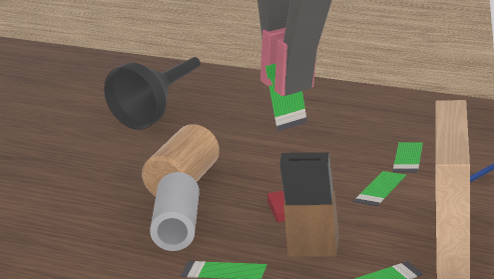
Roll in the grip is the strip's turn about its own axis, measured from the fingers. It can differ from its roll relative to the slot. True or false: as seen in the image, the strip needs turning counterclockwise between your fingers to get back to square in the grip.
True
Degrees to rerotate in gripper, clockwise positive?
-21°
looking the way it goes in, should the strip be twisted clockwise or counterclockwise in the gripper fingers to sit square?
counterclockwise
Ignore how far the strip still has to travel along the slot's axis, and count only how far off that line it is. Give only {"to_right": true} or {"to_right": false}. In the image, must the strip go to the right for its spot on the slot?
{"to_right": true}
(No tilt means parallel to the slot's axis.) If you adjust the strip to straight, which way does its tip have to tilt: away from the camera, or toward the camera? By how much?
Toward the camera, 4 degrees
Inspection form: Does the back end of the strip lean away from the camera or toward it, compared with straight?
The back end leans 4° toward the camera.
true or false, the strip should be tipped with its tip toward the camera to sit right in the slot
true
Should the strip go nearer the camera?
Yes
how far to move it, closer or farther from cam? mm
closer, 3 mm
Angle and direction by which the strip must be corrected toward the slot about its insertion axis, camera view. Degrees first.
21° clockwise
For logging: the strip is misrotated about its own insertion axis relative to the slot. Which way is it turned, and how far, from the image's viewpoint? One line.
counterclockwise 21 degrees
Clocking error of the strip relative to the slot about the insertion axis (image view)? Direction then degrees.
CCW 21 deg
